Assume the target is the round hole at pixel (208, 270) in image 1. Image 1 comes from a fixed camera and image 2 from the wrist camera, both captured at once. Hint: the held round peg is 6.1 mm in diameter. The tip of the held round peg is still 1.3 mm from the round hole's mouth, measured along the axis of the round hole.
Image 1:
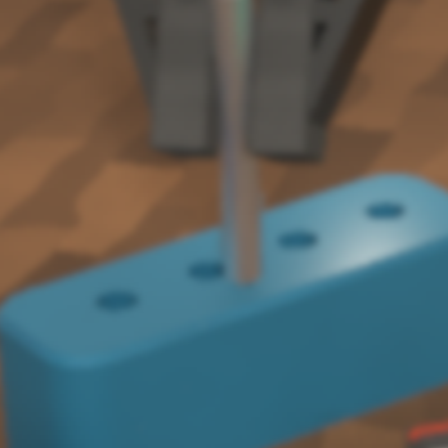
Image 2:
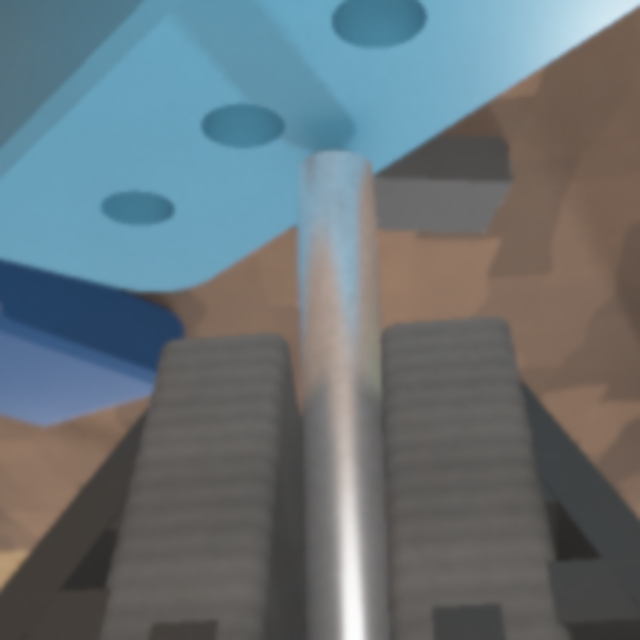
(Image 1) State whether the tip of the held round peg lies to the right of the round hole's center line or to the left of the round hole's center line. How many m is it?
0.005 m right
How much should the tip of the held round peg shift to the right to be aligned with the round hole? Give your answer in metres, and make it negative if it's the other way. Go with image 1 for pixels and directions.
-0.005
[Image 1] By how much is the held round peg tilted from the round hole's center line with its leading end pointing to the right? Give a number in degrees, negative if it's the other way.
0
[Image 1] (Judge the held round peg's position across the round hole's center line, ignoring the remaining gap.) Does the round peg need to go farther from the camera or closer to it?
Farther from the camera, by 6 mm.
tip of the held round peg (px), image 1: (243, 278)
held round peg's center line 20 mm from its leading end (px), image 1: (238, 156)
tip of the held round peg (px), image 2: (334, 163)
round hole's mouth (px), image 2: (242, 126)
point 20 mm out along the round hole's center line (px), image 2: (239, 379)
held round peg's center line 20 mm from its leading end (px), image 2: (344, 412)
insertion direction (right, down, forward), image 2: [-0.04, -0.82, 0.56]
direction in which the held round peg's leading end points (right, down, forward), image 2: [-0.04, -0.82, 0.57]
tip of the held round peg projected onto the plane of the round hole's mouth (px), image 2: (333, 149)
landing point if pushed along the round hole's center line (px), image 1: (244, 286)
